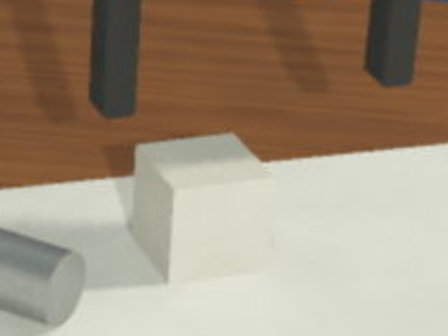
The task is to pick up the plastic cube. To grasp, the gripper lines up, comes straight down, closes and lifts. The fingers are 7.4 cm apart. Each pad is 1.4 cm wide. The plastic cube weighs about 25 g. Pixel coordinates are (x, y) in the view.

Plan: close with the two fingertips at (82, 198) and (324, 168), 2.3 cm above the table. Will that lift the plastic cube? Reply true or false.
true
